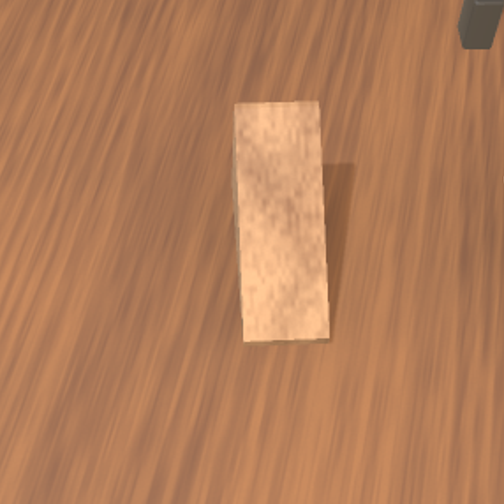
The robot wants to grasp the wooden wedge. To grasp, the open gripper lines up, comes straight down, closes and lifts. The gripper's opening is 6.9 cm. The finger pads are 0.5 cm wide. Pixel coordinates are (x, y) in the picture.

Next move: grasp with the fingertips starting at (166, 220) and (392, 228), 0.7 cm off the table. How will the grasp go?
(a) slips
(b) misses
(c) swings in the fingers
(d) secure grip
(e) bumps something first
d
